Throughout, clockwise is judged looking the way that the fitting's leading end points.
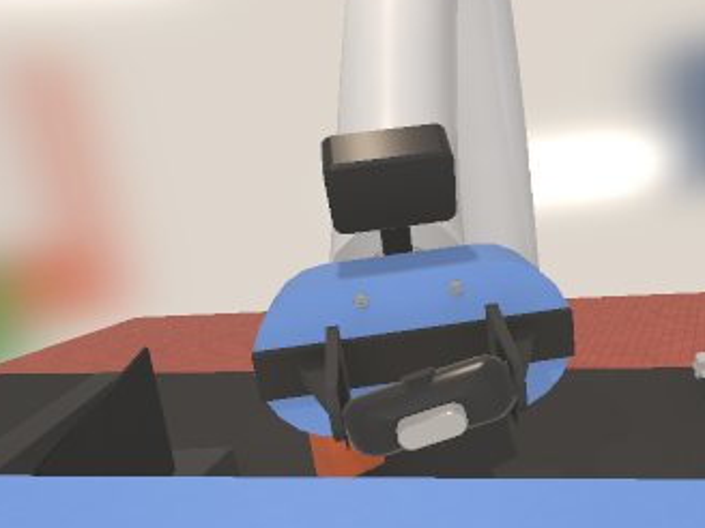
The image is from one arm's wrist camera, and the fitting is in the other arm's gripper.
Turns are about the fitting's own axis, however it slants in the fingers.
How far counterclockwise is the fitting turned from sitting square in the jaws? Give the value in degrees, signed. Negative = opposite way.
-11
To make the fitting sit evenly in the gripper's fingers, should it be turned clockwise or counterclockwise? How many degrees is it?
11 deg counterclockwise
